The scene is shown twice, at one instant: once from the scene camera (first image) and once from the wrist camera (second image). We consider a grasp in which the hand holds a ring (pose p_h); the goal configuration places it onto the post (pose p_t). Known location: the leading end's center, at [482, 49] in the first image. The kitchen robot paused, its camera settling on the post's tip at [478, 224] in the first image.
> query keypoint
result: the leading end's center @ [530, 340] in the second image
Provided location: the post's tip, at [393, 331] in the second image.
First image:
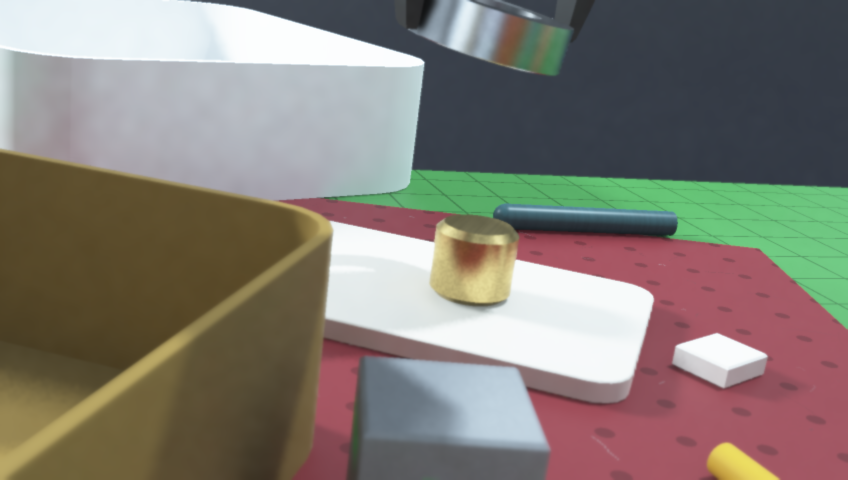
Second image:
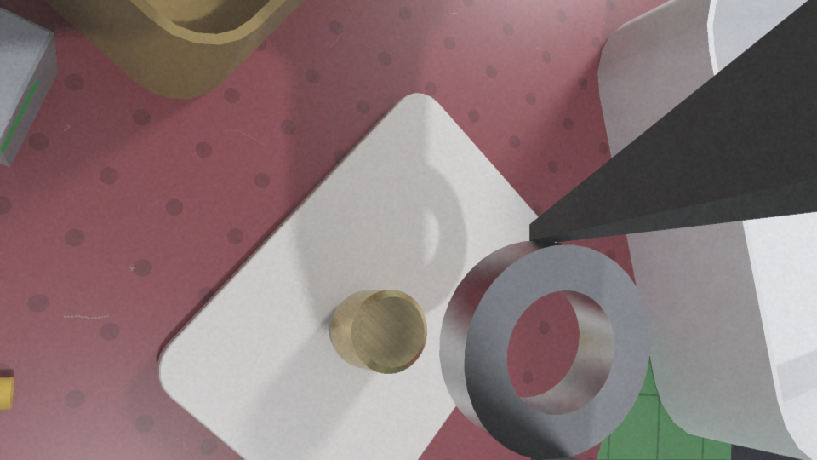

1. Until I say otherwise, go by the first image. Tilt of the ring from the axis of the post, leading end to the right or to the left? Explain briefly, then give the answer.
Leading end at [482, 49]
10 mm back along its center line: [493, 14]
If it were straight, that would be at [486, 13]
The difference has a component of 6.3 px to the right
At about 3.6 px/mm, that's 6.3 / 3.6 = 1.8 mm
Its tail end leans asin(1.8 / 10) = 10° that way, so its leading end points to the left
So: left
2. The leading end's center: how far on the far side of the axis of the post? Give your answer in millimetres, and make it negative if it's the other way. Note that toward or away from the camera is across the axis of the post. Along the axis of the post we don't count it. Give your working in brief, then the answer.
The first image: leading end at [482, 49], post at [478, 224]
The second image: leading end at [530, 340], post at [393, 331]
Let g be the gap along the axis, d the offset away from the first image's camera, and s the offset to the right in the first image
s ≈ -6.0 mm
In the first image it looks 48.9 mm out along the axis: 0.96 g + 0.27 d = 48.9
In the second image it looks 31.2 mm out along the axis: 0.42 g + 0.84 d - 0.35 s = 31.2
Solving: g = 47.9 mm, d = 10.7 mm
So: 10.7
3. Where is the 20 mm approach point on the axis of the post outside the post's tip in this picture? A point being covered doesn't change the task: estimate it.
[488, 156]
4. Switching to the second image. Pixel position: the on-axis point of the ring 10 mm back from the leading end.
[554, 349]
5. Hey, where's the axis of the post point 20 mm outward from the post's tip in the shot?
[426, 335]
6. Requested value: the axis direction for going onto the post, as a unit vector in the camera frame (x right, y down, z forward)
[-0.44, 0.09, 0.89]
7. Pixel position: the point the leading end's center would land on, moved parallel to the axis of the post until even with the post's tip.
[431, 331]
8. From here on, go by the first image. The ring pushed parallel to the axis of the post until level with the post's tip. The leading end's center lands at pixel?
[459, 211]
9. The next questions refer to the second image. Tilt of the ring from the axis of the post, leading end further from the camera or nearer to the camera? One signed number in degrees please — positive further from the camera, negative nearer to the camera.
4
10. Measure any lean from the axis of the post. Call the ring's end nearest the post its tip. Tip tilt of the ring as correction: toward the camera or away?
As correction, the tip should be tilted 4° toward the camera.
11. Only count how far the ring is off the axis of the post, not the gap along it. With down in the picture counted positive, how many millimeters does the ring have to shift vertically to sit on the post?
1.3 mm
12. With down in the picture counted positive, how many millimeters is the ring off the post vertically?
-1.3 mm
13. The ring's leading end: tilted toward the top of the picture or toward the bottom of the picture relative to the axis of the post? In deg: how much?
up, 9°
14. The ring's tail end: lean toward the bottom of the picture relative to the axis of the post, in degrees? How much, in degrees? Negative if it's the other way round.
9
